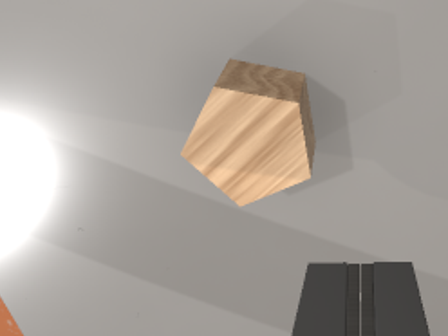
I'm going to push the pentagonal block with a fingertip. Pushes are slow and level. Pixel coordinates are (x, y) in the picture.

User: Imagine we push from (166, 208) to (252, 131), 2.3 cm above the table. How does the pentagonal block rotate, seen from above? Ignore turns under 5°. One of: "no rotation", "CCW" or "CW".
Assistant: no rotation
